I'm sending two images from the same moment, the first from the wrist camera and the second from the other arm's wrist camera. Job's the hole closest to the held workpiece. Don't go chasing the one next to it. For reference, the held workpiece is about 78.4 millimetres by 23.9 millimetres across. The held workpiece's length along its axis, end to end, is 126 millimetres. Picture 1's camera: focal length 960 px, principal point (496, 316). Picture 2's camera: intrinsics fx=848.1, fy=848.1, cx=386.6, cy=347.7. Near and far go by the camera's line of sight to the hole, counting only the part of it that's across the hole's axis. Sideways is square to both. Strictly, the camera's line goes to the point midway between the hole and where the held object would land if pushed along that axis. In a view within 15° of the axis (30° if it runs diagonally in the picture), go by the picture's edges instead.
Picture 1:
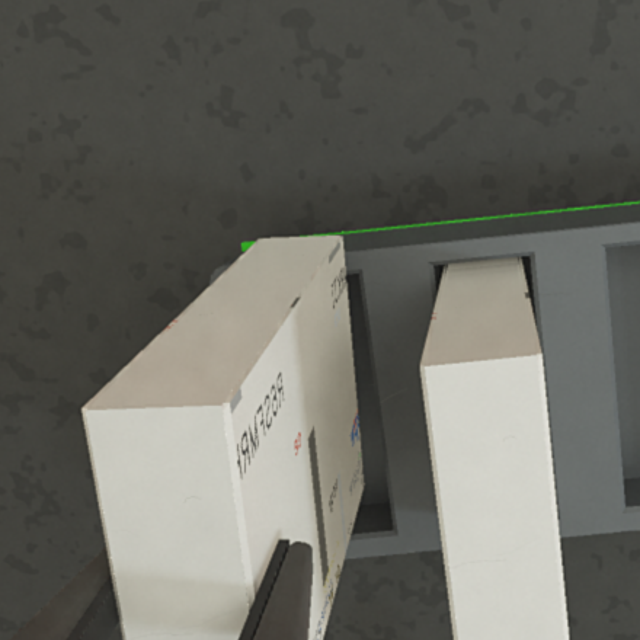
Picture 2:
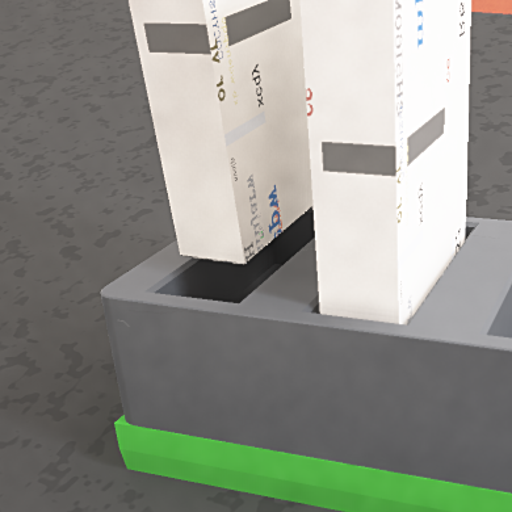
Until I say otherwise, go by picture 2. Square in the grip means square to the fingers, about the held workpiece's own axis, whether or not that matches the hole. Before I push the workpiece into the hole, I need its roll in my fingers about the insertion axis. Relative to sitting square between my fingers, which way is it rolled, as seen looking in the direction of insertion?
Counterclockwise

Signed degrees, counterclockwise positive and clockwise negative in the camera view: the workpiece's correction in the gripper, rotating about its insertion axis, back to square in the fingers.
-4.2°

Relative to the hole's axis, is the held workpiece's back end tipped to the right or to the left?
Left

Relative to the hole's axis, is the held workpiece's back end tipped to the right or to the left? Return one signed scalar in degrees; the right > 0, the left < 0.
-2.6

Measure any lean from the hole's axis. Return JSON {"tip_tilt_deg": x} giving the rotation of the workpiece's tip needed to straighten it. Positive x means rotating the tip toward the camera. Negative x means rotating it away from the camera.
{"tip_tilt_deg": 3.6}

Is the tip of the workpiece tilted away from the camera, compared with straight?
Yes

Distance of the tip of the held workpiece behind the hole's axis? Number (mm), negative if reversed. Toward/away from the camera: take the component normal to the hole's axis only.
15.3

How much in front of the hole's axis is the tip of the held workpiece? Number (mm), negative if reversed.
-15.3

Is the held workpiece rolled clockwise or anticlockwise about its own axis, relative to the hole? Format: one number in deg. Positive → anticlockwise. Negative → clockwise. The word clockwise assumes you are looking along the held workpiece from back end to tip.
-3.6

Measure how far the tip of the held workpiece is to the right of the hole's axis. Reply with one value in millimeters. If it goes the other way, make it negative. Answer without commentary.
6.5
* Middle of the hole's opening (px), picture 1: (329, 411)
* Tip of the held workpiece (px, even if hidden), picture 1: (314, 365)
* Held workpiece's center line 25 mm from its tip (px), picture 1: (298, 397)
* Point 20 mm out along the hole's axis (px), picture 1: (318, 433)
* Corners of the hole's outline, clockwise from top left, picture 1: (261, 283), (358, 273), (393, 532), (302, 541)
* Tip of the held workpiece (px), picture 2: (271, 214)
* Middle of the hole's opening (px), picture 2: (255, 246)
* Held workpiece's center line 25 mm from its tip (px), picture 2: (262, 145)
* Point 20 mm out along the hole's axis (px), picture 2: (249, 189)
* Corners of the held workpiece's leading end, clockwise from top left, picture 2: (184, 257), (294, 173), (345, 178), (243, 265)
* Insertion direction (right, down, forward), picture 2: [0.02, 0.88, 0.47]
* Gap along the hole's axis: 6.0 mm
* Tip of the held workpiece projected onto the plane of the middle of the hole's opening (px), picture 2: (273, 230)
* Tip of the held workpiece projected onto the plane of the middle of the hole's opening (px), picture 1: (317, 360)
